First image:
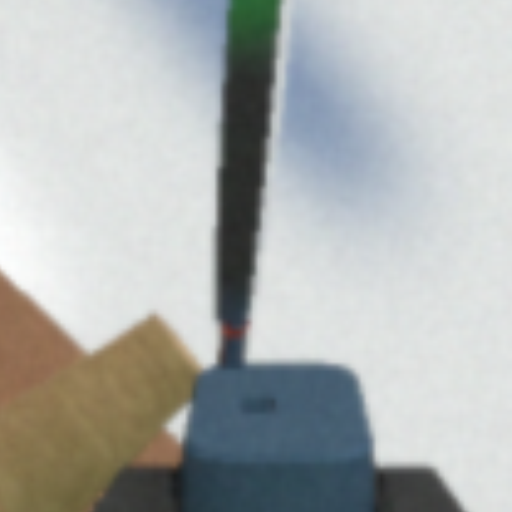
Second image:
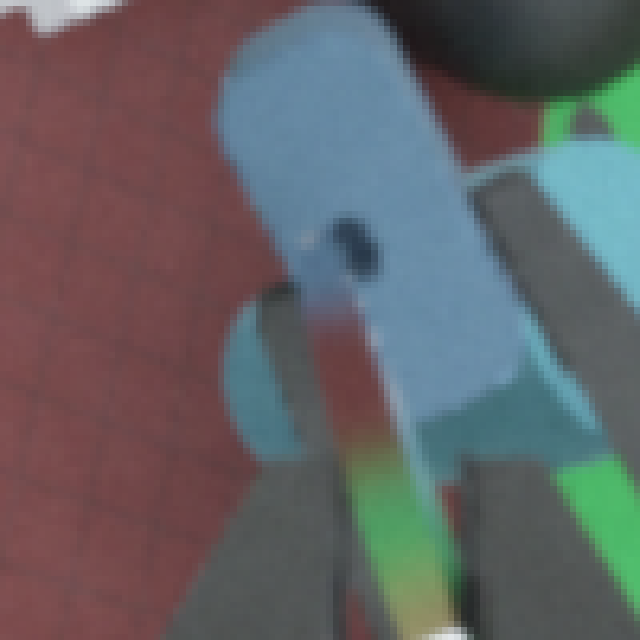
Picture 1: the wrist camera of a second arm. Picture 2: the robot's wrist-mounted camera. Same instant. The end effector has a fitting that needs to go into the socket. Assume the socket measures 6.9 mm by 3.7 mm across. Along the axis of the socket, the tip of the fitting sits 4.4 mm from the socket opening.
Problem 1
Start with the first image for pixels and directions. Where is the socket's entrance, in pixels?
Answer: (255, 404)
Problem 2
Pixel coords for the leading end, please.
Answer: (232, 359)
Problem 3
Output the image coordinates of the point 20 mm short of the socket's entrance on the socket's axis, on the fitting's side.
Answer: (255, 214)
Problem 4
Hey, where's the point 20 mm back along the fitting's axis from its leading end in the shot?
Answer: (247, 176)
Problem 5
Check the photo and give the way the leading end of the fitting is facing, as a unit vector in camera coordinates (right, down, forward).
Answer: [-0.08, 0.96, 0.28]
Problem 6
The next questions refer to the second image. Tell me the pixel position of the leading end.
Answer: (322, 256)
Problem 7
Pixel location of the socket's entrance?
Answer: (355, 250)
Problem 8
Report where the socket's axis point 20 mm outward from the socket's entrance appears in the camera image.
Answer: (352, 315)
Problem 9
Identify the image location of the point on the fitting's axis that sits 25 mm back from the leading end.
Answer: (357, 371)
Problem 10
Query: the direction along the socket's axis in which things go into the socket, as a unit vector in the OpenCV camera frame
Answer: [-0.03, -0.19, 0.98]
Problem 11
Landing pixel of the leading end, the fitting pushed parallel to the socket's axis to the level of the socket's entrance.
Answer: (324, 243)
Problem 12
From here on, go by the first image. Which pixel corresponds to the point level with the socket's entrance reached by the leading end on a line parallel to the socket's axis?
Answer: (232, 399)
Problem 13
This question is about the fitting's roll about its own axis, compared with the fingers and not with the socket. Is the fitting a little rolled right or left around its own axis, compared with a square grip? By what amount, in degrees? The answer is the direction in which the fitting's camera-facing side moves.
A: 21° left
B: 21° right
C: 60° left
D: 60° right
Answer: B
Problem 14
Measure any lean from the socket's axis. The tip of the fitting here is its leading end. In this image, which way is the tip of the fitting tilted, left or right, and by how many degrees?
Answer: Left, 5 degrees
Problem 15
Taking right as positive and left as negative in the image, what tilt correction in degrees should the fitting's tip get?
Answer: 5°
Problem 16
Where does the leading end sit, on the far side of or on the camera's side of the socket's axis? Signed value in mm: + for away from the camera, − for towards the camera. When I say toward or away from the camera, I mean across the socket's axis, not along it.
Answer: 2.1
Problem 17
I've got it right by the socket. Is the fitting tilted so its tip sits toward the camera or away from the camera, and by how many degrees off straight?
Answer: Tip away from the camera, 10°
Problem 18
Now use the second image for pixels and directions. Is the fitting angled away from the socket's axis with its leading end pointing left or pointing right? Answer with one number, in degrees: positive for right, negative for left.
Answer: -9
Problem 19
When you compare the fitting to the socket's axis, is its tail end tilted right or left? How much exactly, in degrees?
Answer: 9° right
